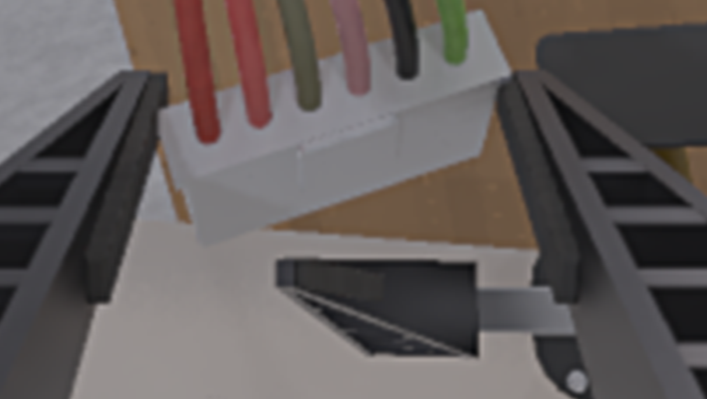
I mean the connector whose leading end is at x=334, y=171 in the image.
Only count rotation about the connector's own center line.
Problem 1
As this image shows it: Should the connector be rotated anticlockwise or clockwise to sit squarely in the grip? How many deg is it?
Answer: 19.0° clockwise
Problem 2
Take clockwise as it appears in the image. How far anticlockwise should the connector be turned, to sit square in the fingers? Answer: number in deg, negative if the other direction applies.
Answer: -19.0
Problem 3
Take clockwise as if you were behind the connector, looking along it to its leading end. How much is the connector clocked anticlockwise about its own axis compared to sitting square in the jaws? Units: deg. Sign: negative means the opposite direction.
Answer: +19.0
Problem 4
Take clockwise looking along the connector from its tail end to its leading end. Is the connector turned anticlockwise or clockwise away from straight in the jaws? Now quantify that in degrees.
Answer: 19.0° anticlockwise
